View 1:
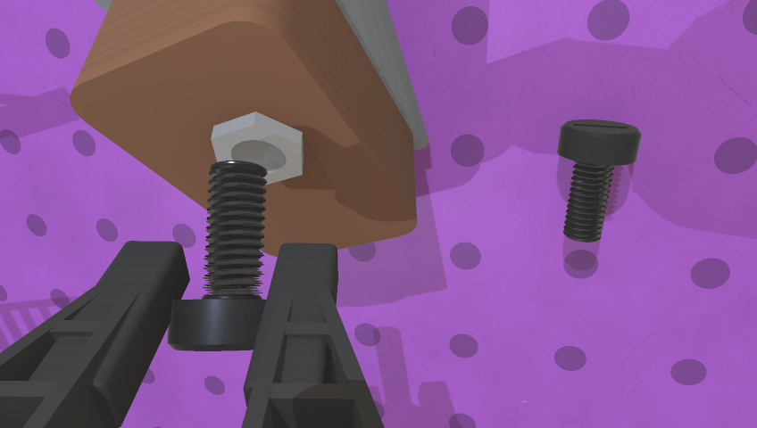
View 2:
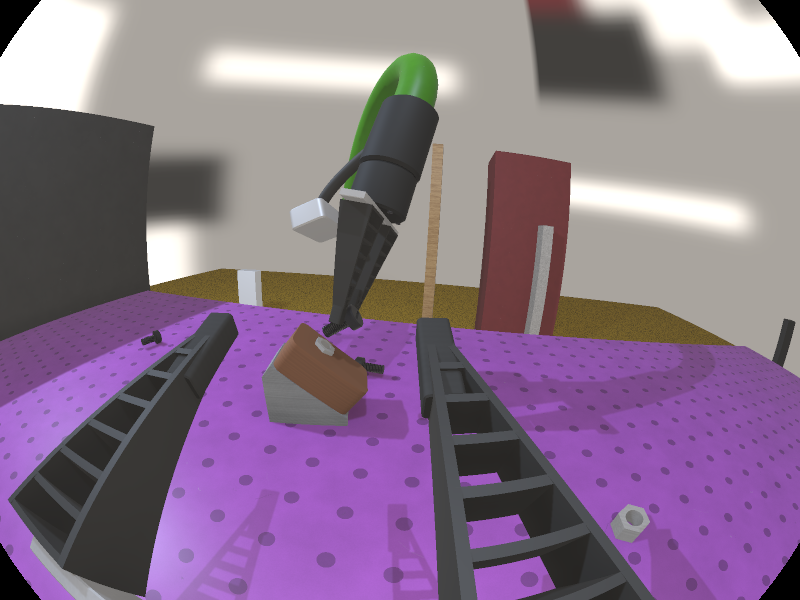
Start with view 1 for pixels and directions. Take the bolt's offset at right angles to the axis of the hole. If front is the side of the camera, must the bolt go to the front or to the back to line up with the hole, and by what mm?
To the back, 7.3 mm.
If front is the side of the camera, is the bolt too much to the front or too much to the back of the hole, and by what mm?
Too much to the front, 7.3 mm.
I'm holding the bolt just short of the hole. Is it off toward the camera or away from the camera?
It's off toward the camera.
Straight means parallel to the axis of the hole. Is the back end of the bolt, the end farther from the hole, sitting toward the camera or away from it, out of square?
Away from it
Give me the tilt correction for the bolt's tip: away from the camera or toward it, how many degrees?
Away from the camera, 19°
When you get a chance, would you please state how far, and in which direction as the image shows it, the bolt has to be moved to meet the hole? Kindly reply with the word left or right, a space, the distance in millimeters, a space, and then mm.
right 3.8 mm
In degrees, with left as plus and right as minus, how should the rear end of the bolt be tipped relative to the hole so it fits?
+7°
